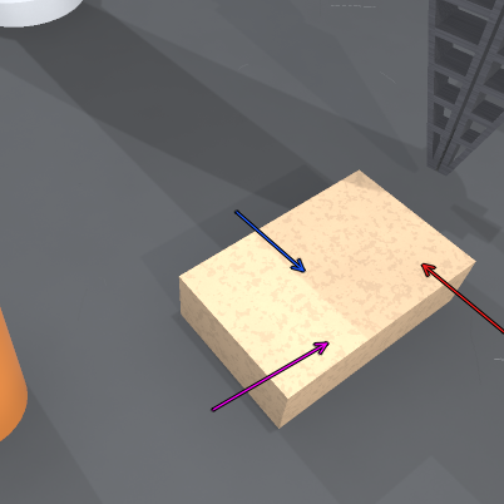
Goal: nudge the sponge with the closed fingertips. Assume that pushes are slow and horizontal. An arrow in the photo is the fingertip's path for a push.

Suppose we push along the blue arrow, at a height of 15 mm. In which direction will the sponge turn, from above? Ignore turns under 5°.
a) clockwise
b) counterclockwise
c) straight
c
